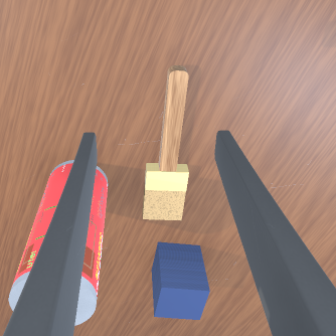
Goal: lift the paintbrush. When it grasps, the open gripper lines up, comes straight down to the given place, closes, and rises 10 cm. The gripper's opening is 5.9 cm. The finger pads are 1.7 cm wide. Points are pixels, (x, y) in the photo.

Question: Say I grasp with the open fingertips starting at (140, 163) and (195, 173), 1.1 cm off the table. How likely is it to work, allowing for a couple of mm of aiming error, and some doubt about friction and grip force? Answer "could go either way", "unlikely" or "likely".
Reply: could go either way
